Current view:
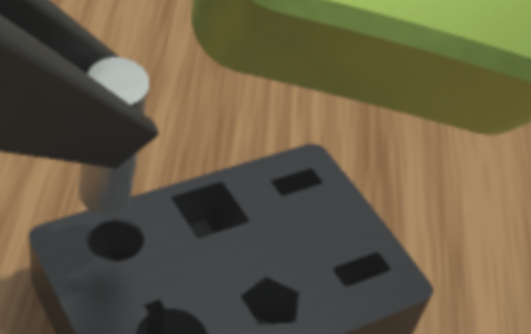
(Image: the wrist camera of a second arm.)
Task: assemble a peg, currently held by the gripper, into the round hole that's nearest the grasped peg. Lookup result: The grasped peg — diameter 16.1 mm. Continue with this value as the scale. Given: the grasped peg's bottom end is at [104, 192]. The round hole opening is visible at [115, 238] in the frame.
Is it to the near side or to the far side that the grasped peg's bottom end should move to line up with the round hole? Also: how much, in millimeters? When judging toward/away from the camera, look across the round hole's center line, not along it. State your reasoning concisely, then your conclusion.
Tip at [104, 192], round hole at [115, 238]
Gap along the axis ≈ 23.3 mm
Pushed straight in, it lands at [102, 241]
Its miss has a component of 3.5 px to the near side
Scale that way ≈ 2.33 px/mm
Offset = 3.5 / 2.33 = 1.5 mm
Answer: far side, 1.5 mm
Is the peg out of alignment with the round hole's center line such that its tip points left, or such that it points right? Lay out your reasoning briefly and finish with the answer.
Tip at [104, 192]
50 mm back along its center line: [117, 87]
If it were straight, that would be at [108, 63]
The difference has a component of 9.9 px right
At about 3.79 px/mm, that's 9.9 / 3.79 = 2.6 mm
Its rear end leans asin(2.6 / 50) = 3° that way, so its tip points left
Answer: left
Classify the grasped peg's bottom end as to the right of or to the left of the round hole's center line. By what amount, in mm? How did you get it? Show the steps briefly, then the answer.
Tip at [104, 192], round hole at [115, 238]
Gap along the axis ≈ 23.3 mm
Pushed straight in, it lands at [102, 241]
Its miss has a component of 12.4 px left
Scale that way ≈ 3.07 px/mm
Offset = 12.4 / 3.07 = 4.0 mm
Answer: left, 4.0 mm
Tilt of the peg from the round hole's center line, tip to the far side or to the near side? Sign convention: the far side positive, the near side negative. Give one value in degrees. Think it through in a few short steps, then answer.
If it were straight, the peg would be seen about 44° from end-on
It's seen about 33° from end-on
Its rear end leans 44 - 33 = 11° to the near side, so its tip points to the far side
Answer: 11
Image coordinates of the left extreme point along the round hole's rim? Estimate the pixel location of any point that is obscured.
[88, 237]
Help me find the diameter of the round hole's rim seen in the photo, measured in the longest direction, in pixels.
53 px
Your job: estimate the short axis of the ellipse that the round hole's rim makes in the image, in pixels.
40 px
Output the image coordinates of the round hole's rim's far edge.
[116, 219]
